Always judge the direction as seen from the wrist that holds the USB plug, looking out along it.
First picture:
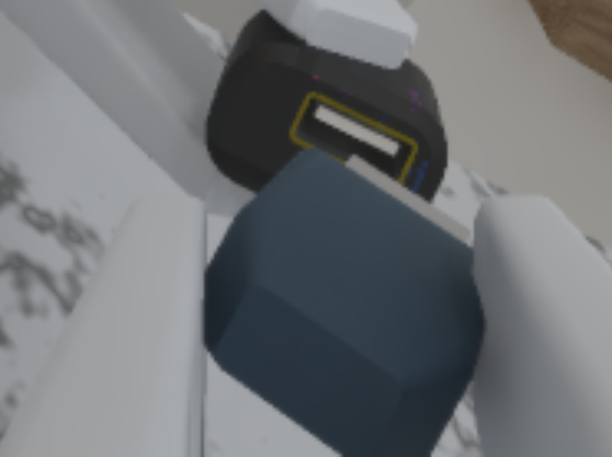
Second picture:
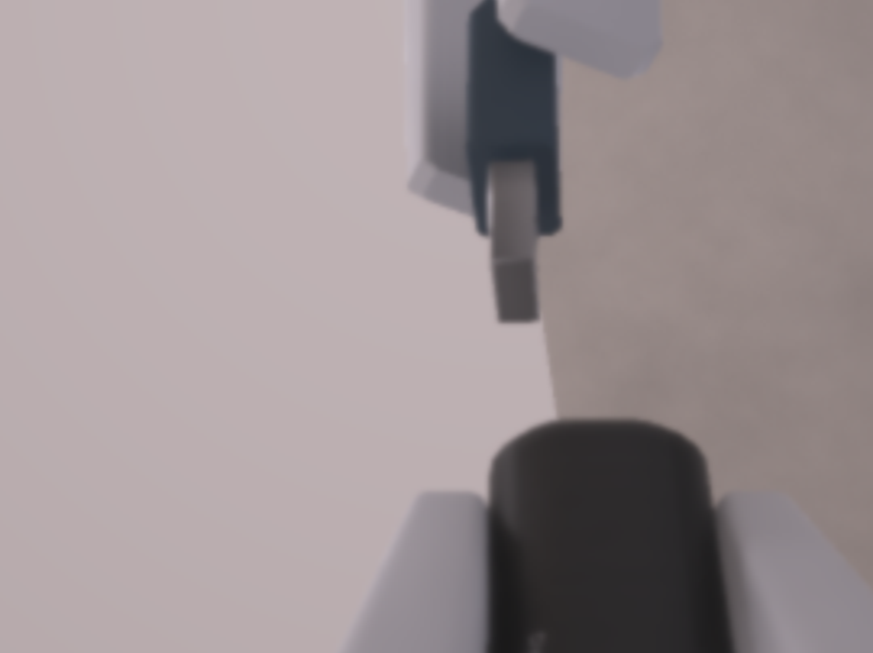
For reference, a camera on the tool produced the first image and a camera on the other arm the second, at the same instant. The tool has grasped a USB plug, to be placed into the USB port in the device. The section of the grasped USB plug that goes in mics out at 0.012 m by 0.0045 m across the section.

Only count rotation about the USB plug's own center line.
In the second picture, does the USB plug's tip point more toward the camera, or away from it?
toward

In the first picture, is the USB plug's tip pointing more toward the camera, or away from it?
away

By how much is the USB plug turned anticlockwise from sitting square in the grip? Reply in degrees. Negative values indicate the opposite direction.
-29.0
